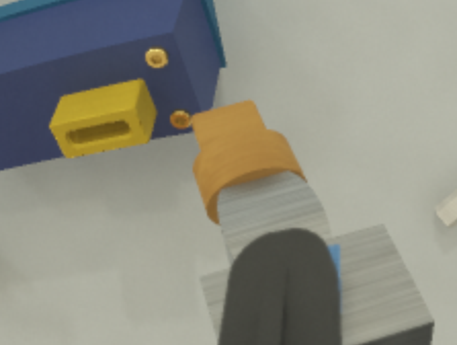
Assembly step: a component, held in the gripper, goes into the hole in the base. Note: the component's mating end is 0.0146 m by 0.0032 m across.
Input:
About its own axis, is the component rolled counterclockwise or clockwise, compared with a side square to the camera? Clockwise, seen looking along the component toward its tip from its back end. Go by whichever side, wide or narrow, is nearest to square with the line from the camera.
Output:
Clockwise
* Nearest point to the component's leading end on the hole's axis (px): (93, 150)
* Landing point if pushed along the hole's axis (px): (225, 96)
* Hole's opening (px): (98, 134)
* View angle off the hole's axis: 42°
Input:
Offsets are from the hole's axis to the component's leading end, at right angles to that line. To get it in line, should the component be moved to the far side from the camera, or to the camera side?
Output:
To the far side from the camera, 20.0 mm.
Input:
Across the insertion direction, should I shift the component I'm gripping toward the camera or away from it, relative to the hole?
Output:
I should shift it away from the camera.
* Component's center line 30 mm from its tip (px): (258, 201)
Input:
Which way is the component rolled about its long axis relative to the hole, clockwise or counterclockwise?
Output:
Clockwise
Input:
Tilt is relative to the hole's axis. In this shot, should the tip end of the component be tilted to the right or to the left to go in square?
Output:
It should be tilted to the right.
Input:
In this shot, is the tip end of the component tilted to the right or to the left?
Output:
It's tilted to the left.
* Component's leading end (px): (222, 112)
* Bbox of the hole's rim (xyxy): [68, 122, 129, 146]
